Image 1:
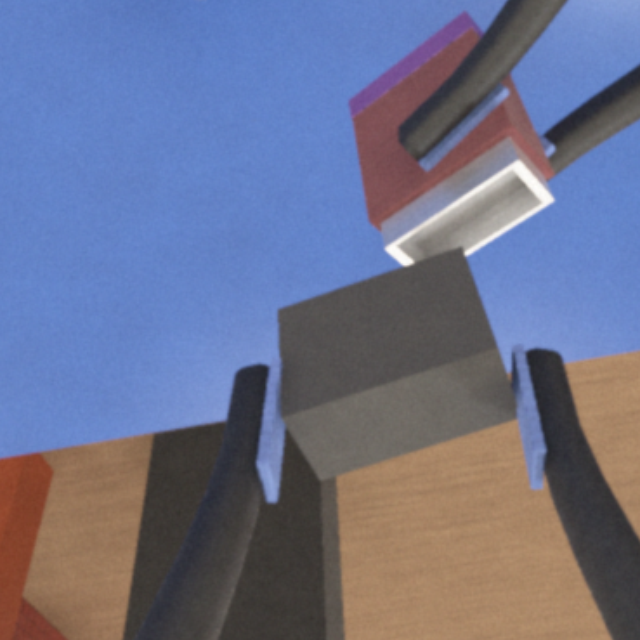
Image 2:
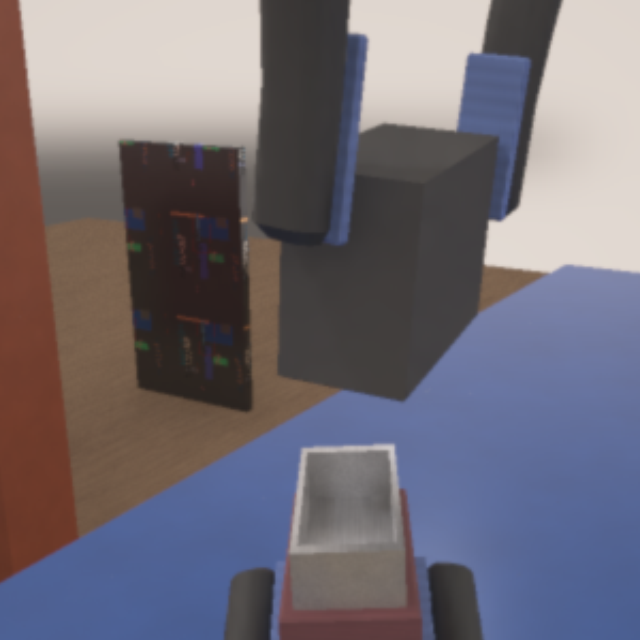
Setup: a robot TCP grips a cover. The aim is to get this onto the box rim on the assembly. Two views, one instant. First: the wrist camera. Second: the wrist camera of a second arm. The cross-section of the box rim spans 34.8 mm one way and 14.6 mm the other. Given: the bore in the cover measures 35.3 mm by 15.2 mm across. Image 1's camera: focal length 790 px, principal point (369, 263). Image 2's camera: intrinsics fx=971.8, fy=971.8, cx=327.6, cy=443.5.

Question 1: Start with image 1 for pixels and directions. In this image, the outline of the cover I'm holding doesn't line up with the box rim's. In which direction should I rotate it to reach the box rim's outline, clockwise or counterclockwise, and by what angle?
Counterclockwise, 21°.

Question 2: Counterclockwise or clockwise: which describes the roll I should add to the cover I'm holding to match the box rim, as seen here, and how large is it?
Counterclockwise, 21°.

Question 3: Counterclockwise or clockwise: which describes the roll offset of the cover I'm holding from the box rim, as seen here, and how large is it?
Clockwise, 21°.

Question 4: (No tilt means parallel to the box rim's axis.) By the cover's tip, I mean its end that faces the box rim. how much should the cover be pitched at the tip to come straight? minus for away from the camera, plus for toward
+7°

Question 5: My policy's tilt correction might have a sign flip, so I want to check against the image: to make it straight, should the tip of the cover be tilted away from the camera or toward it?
The tip should be tilted toward the camera.

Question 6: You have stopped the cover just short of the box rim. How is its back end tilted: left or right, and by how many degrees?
Right, 2°

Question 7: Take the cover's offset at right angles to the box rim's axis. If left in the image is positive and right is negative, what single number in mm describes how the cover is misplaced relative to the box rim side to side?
+21 mm

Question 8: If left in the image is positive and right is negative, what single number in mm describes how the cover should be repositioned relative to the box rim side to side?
-21 mm

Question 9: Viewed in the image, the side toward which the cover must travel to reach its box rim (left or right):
Right

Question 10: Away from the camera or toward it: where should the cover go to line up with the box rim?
Toward it

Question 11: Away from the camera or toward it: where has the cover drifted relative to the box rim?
Away from it

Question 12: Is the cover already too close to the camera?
No

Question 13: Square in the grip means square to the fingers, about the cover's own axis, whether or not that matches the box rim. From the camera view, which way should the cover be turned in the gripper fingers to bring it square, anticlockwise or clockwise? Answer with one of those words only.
clockwise

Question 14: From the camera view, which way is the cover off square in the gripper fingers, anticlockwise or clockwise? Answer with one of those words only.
anticlockwise

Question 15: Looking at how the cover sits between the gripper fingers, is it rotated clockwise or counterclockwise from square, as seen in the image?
Counterclockwise
